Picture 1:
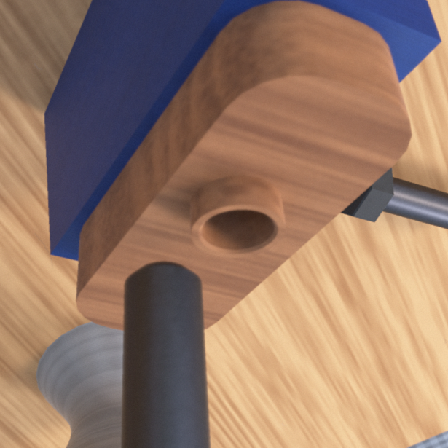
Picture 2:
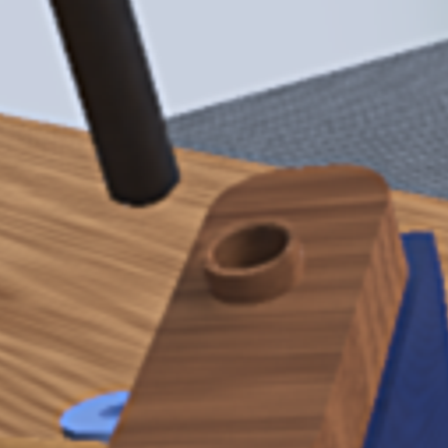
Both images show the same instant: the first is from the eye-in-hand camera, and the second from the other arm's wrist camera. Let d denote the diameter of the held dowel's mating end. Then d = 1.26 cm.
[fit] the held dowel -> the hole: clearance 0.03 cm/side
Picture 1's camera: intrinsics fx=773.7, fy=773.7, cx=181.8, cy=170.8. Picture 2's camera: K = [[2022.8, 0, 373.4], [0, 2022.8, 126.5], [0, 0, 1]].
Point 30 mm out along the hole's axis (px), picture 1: x=252, y=393
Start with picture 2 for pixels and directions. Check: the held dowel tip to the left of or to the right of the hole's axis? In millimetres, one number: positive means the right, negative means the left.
-14
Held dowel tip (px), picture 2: x=147, y=193
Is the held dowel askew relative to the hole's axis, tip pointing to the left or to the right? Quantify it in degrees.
0°
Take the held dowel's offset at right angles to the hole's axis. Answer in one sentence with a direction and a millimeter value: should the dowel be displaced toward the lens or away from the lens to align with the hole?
It should be displaced 5 mm toward the lens.
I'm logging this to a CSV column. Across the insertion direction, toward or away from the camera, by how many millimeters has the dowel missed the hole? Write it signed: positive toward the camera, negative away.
-5
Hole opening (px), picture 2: x=249, y=245
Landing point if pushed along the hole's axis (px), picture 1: x=161, y=214
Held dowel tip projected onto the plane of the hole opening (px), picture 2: x=164, y=253
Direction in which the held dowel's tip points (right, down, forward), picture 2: [0.19, 0.85, 0.49]
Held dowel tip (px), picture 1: x=162, y=275
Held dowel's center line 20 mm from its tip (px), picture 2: x=116, y=91
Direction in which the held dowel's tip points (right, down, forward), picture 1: [-0.03, -0.78, 0.62]
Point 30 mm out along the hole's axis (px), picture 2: x=207, y=93
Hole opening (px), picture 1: x=238, y=232
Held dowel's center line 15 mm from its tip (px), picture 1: x=164, y=361
